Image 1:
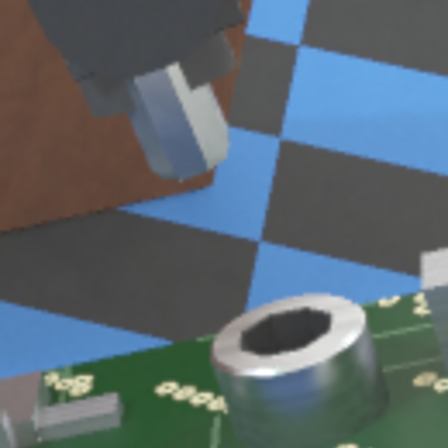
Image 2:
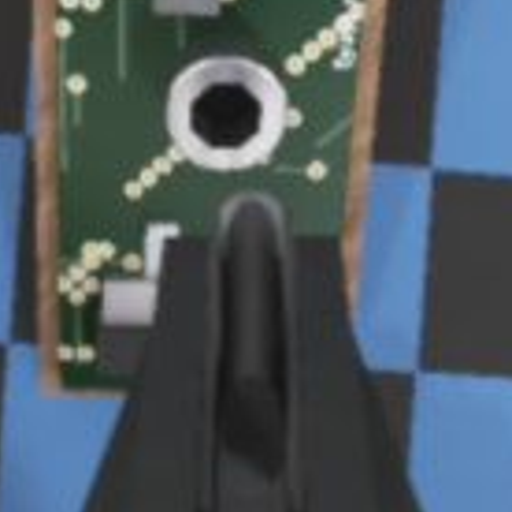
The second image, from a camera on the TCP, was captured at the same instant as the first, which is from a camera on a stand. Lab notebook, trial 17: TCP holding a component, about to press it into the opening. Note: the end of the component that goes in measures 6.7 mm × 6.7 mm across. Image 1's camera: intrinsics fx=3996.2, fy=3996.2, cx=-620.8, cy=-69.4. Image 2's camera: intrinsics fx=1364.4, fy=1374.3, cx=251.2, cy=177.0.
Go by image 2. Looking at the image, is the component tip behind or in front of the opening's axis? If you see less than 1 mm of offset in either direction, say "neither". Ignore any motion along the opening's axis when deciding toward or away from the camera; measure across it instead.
behind
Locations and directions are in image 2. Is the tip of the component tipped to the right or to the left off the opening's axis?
right
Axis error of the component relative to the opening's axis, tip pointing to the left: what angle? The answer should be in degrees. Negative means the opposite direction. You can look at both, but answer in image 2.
-2
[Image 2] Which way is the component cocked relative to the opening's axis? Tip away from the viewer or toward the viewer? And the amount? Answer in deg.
5° toward
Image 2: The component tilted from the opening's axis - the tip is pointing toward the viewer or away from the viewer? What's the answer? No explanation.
toward
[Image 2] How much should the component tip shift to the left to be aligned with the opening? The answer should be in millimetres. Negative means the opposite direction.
+2
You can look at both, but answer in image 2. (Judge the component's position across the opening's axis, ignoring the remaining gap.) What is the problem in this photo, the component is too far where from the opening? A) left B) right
B
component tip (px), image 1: (195, 162)
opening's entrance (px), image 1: (285, 331)
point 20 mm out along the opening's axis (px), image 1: (218, 122)
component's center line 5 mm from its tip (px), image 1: (173, 110)
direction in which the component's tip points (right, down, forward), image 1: [0.42, 0.88, 0.22]
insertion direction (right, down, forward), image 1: [0.34, 0.90, 0.28]
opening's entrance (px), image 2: (226, 116)
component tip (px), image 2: (251, 216)
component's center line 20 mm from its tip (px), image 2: (251, 346)
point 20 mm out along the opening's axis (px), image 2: (229, 203)
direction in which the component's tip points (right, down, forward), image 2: [0.00, -0.53, 0.85]
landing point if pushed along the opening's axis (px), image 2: (246, 137)
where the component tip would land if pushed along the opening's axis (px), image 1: (256, 350)
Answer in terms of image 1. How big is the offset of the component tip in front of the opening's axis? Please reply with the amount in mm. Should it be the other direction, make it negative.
+2
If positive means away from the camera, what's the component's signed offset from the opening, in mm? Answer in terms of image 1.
-2 mm
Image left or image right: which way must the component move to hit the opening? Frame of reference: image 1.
Image right
